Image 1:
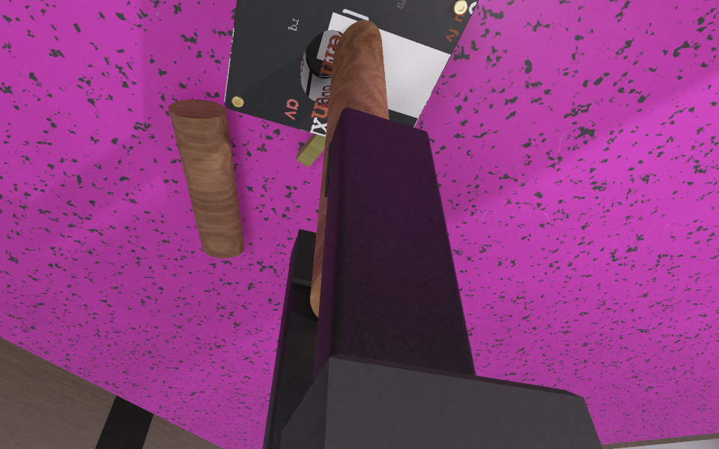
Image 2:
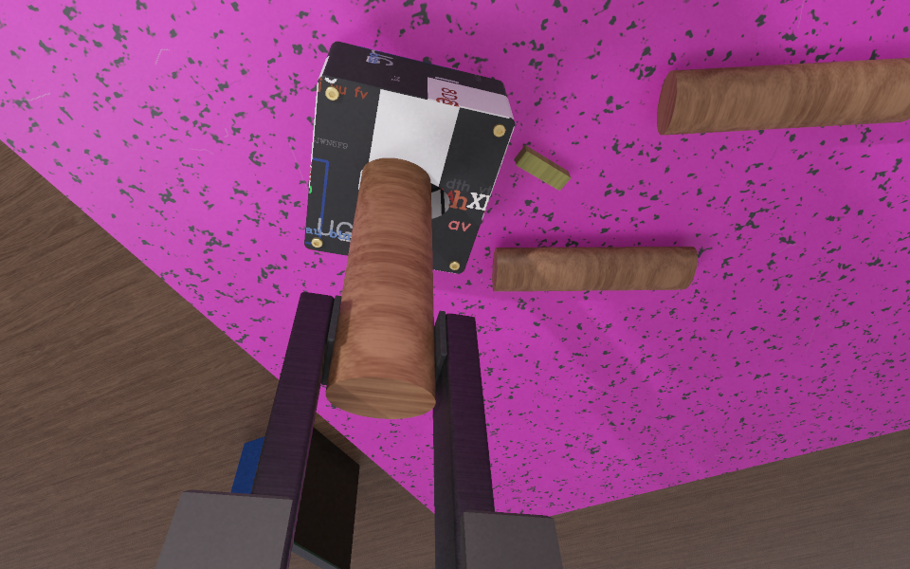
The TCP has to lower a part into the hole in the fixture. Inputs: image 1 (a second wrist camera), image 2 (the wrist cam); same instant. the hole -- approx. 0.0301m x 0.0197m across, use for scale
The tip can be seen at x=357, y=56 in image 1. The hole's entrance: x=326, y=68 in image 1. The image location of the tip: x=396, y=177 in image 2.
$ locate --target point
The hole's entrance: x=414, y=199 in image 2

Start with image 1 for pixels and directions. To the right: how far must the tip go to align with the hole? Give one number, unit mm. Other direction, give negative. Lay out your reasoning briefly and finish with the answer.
Tip at x=357, y=56, hole at x=326, y=68
Gap along the axis ≈ 1.3 mm
Pushed straight in, it lands at x=357, y=55
Its miss has a component of 29.4 px to the right
Scale that way ≈ 2.63 px/mm
Offset = 29.4 / 2.63 = 11.2 mm
Final answer: -11.2

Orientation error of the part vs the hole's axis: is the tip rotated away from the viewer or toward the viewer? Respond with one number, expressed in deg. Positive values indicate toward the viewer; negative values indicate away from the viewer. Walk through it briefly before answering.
If it were straight, the part would be seen about 24° from end-on
It's seen about 24° from end-on
Its back end leans 24 - 24 = 0°
Final answer: 0

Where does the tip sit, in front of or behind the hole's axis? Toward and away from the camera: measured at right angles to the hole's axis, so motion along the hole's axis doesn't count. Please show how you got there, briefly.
Image 1: tip at x=357, y=56, hole at x=326, y=68
Image 2: tip at x=396, y=177, hole at x=414, y=199
Let g be the gap along the axis, d the offset away from image 1's camera, and s the offset to the right in image 1
s ≈ 11.1 mm
In image 1 it looks -5.8 mm out along the axis: 0.44 g + 0.89 d - 0.07 s = -5.8
In image 2 it looks -8.3 mm out along the axis: 0.55 g - 0.05 d - 0.84 s = -8.3
Solving: g = 1.3 mm, d = -6.3 mm
Final answer: in front
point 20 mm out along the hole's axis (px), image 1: x=323, y=95
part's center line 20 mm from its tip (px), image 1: x=356, y=83
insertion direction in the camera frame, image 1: [0.00, -0.72, 0.69]
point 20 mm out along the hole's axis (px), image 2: x=413, y=228
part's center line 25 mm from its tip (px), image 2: x=394, y=213
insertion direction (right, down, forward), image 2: [-0.04, -0.67, 0.74]
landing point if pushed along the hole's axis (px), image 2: x=396, y=176

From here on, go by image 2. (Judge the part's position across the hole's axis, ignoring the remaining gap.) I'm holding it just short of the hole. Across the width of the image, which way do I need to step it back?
To the right.

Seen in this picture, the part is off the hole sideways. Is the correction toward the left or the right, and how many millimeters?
Toward the right, 7.3 mm
